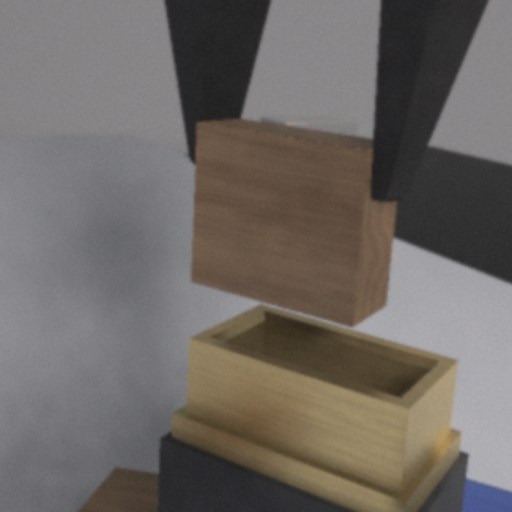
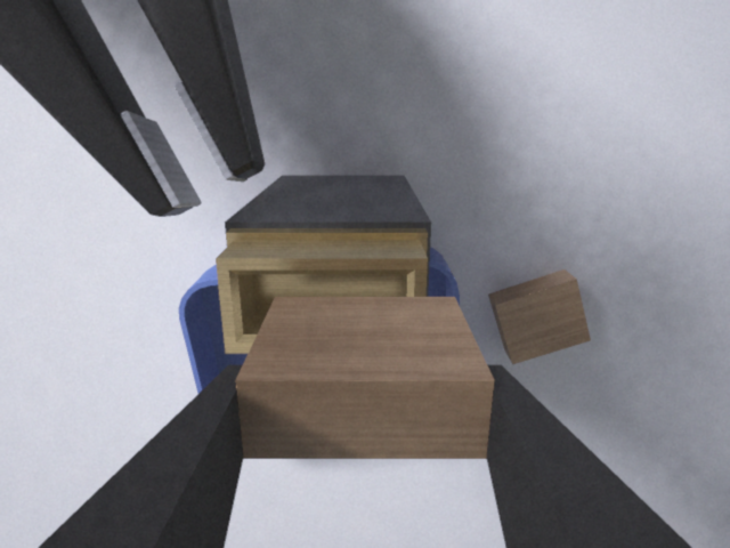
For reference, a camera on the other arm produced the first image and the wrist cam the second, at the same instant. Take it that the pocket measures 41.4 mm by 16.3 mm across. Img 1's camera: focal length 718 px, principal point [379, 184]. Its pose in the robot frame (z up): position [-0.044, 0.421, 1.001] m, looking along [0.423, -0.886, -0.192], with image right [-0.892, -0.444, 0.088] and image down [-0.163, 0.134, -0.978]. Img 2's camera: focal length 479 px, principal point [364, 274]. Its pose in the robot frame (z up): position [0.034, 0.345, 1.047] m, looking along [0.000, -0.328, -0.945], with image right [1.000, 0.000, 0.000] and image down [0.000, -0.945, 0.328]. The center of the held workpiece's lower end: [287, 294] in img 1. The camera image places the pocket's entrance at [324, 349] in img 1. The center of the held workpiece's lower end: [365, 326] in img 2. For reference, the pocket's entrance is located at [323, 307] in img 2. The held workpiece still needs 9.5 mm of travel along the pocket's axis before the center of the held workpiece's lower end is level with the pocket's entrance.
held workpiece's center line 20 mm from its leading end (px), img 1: [293, 202]
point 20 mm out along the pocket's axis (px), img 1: [331, 257]
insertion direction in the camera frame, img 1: [-0.09, 0.98, 0.19]
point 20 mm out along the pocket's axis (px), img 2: [315, 345]
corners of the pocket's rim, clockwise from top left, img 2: [236, 276], [408, 276], [406, 337], [241, 337]
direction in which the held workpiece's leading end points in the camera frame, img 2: [0.00, -0.33, 0.94]
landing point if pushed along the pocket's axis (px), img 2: [365, 310]
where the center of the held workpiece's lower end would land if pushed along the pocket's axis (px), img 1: [284, 335]

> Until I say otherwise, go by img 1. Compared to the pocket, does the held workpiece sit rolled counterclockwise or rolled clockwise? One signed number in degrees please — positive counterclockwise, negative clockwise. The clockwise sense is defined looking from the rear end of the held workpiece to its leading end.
0

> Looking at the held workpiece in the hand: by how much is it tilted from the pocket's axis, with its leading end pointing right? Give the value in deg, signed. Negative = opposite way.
0

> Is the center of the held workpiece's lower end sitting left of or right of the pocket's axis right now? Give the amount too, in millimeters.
left, 8.5 mm

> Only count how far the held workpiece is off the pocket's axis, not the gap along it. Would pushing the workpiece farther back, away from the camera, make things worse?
Yes

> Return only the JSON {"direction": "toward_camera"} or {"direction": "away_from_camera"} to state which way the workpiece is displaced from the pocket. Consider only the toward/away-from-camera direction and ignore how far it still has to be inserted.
{"direction": "away_from_camera"}

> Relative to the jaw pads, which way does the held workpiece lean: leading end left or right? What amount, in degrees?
0°

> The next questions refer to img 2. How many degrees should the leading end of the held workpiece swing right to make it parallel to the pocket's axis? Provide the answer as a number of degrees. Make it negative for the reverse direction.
0
